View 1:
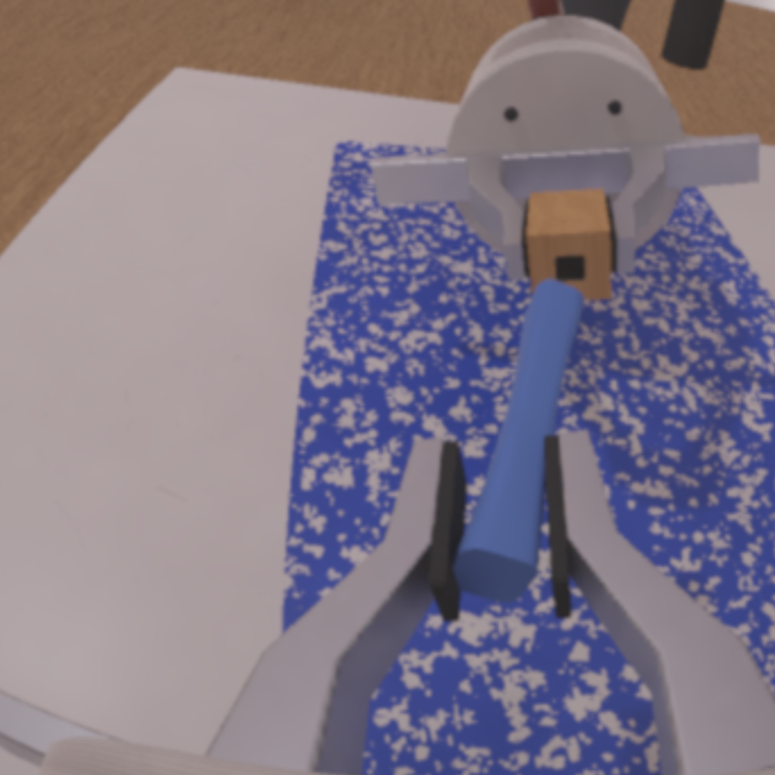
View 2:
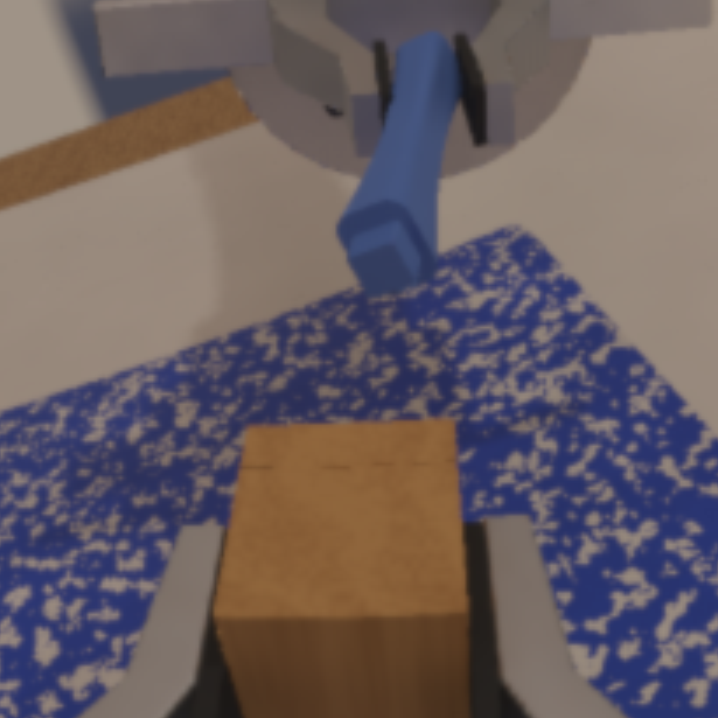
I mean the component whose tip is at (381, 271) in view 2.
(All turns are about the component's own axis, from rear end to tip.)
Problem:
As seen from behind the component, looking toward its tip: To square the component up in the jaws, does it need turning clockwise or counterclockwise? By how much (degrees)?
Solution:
23.3 deg counterclockwise
